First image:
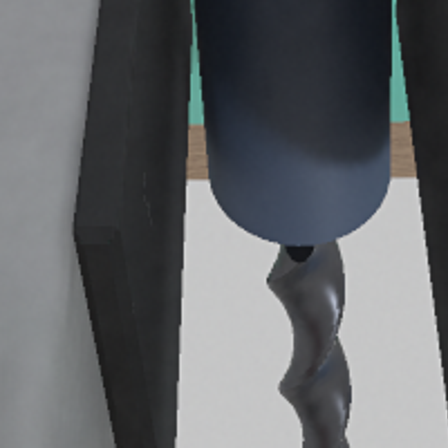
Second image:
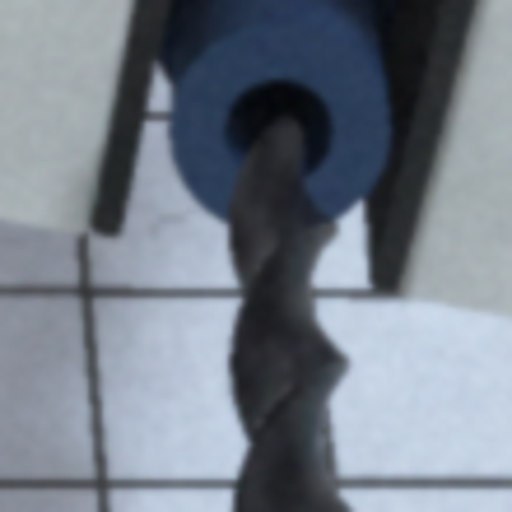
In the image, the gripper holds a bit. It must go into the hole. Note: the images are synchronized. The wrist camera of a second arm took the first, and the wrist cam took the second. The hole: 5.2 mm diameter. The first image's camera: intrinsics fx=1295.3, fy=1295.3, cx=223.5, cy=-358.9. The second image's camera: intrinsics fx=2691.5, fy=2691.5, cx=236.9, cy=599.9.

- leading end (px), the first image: [300, 224]
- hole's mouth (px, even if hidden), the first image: [299, 166]
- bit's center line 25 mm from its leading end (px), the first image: [318, 439]
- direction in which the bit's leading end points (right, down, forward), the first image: [-0.08, -0.84, -0.53]
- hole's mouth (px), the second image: [279, 132]
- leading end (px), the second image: [279, 166]
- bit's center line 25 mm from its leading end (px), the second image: [293, 441]
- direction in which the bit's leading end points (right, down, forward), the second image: [-0.01, -0.55, 0.83]
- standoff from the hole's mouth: 4.9 mm
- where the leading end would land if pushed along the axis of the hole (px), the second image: [278, 132]
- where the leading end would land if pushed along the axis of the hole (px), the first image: [298, 166]

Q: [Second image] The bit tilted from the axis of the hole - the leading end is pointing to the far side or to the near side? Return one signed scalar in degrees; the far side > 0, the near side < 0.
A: -6

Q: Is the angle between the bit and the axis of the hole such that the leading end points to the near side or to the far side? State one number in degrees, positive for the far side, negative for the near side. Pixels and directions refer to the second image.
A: -6

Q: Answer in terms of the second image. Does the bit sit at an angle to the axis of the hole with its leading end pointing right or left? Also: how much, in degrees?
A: 0°
